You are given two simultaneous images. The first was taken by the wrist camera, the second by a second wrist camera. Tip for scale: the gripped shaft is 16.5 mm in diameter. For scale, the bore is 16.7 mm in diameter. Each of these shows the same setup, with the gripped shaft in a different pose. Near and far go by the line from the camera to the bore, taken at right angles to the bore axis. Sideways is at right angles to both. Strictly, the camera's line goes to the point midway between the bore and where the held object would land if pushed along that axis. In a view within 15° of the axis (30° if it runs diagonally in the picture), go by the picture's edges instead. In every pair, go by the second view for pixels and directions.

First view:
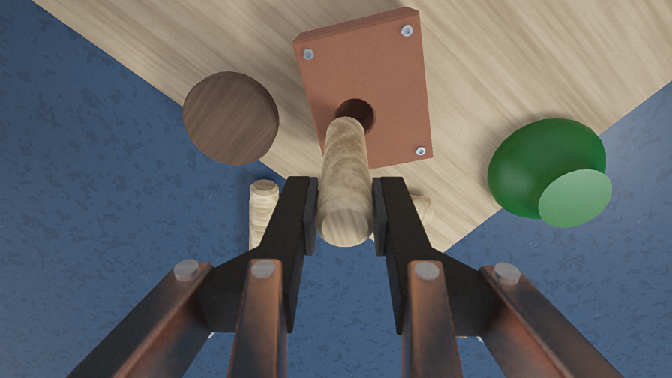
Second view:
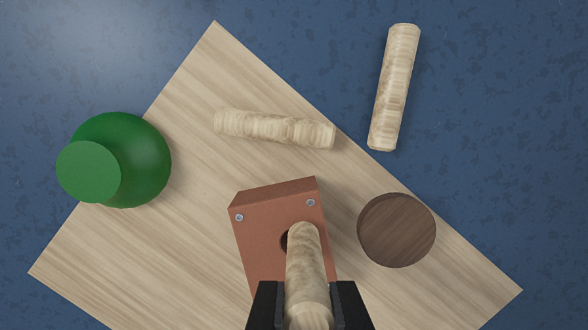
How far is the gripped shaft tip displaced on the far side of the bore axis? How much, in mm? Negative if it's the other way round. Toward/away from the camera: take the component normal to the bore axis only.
-6
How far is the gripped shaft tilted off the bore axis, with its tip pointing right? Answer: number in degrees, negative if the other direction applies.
0
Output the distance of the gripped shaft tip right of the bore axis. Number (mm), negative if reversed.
4
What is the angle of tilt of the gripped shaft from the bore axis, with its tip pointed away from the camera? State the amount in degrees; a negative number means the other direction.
0
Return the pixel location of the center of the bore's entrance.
[295, 243]
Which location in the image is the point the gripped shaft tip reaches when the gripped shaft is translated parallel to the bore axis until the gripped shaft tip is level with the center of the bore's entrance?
[303, 232]

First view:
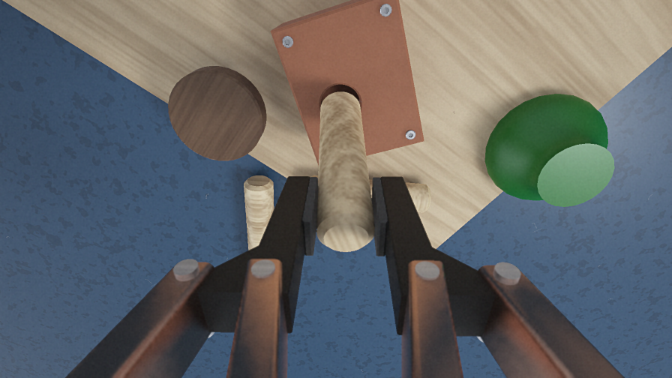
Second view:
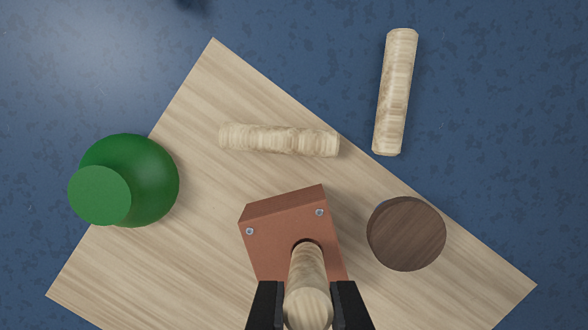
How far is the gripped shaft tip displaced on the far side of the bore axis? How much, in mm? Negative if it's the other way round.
0
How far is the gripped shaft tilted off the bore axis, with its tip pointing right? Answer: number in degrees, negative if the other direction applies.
1
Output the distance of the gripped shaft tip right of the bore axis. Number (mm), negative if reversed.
0
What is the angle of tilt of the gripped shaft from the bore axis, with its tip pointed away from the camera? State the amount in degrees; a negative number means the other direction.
14
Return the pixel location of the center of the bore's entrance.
[306, 253]
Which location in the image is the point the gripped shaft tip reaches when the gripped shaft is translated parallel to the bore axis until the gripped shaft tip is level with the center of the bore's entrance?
[306, 253]

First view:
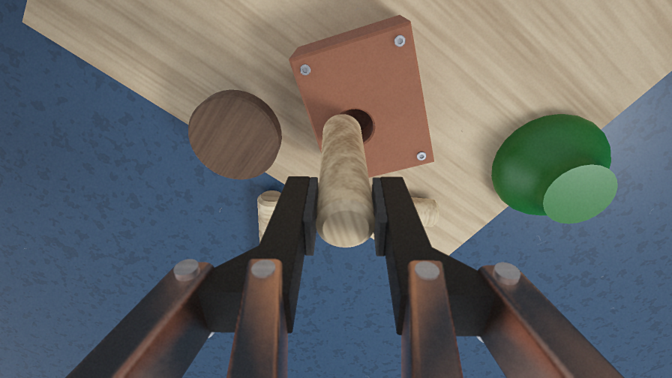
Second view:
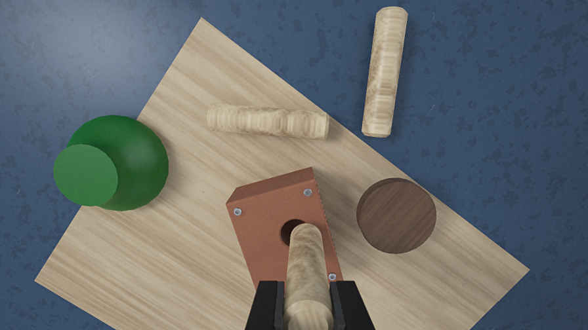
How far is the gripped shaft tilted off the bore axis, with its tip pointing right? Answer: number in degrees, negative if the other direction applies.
1
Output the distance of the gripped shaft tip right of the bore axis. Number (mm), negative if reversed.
6
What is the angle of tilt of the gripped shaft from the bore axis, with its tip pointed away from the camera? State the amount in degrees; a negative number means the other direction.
1
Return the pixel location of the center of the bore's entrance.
[295, 234]
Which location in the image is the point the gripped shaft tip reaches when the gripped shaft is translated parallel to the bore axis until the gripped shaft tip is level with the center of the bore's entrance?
[305, 234]

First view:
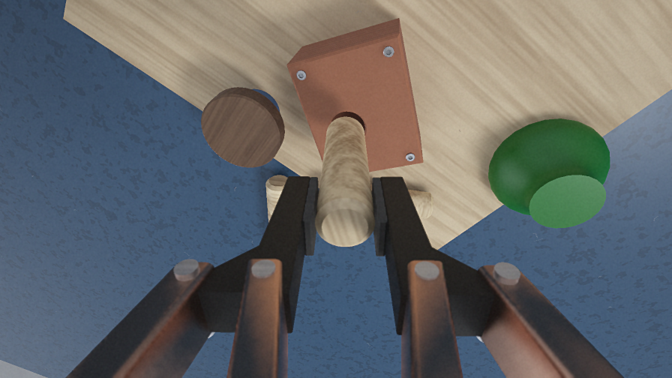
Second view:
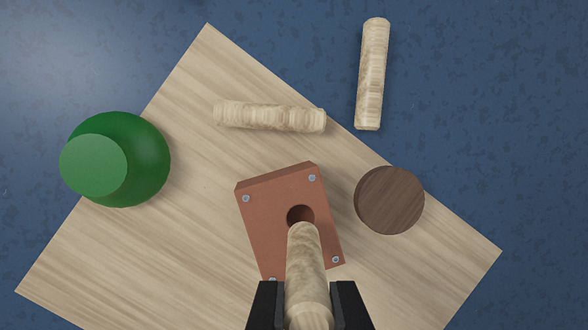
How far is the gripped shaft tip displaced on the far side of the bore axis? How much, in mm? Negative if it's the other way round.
4
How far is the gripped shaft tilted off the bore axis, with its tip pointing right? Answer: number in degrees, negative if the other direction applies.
8
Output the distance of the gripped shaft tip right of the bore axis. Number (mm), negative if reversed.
-2
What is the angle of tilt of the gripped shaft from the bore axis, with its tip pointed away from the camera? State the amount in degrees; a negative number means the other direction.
-2
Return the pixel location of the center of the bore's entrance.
[300, 218]
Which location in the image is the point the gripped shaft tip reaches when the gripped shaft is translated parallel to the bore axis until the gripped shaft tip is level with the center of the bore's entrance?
[299, 226]
